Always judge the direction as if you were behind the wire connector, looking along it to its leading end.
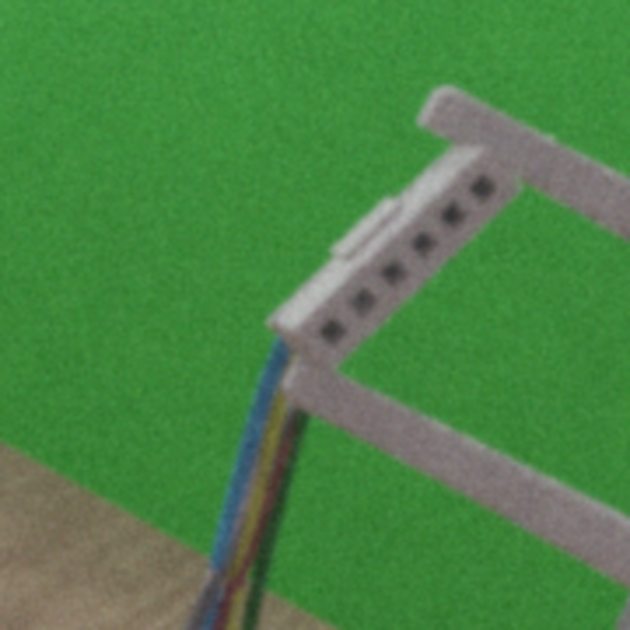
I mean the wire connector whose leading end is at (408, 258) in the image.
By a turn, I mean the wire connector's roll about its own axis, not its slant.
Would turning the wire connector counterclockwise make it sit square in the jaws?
No
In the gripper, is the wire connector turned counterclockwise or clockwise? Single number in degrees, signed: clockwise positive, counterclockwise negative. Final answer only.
-20
